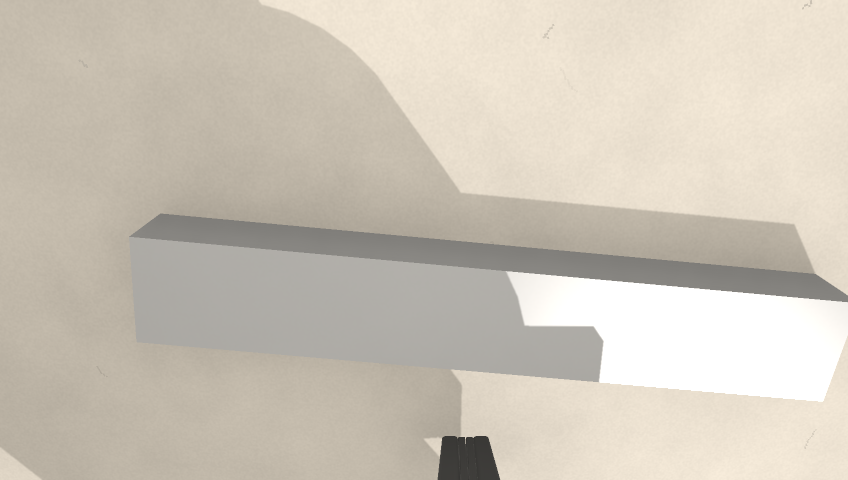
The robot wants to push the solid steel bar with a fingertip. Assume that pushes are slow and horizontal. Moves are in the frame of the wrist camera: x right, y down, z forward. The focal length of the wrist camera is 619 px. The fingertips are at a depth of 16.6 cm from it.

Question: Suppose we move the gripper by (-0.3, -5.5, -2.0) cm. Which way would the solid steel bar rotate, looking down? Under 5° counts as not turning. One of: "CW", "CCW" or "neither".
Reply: CW
